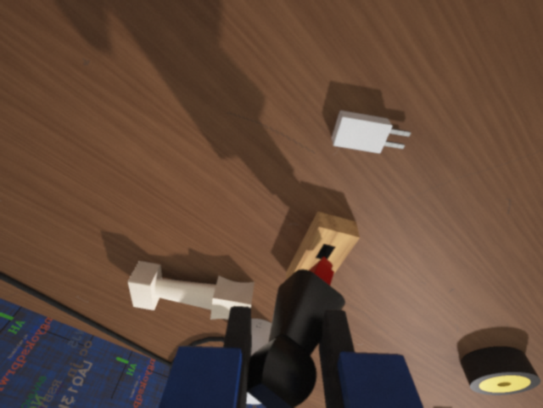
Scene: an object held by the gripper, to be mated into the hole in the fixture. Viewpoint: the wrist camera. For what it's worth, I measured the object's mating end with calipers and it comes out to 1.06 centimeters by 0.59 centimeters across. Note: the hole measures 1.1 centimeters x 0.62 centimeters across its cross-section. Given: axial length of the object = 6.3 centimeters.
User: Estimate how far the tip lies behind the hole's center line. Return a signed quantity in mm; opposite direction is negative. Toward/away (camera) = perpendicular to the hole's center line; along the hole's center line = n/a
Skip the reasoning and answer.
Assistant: 2.6
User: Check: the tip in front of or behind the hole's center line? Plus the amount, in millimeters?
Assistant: behind, 2.6 mm
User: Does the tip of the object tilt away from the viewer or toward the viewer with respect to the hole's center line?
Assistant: away
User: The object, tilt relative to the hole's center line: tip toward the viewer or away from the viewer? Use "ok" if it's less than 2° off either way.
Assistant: away
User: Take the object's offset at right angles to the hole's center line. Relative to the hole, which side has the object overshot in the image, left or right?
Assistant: Left
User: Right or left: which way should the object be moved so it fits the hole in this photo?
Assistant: right
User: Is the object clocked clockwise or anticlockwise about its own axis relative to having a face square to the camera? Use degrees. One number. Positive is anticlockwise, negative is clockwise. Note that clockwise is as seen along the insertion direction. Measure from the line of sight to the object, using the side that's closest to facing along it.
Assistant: -20
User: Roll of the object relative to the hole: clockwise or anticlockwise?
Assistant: clockwise
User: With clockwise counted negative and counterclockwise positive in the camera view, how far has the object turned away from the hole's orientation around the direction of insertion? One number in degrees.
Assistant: -13°
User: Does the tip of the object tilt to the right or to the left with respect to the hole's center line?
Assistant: right
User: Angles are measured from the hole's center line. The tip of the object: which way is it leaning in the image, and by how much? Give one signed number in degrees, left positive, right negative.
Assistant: -18°
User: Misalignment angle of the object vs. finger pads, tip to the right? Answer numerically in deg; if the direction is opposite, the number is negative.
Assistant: 22
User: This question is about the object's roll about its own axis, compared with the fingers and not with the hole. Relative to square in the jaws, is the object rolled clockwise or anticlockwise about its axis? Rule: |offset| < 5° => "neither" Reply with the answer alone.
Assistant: clockwise
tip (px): (322, 263)
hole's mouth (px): (325, 252)
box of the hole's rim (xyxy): [315, 243, 335, 260]
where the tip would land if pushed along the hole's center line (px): (321, 256)
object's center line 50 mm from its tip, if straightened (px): (332, 381)
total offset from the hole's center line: 3.1 mm
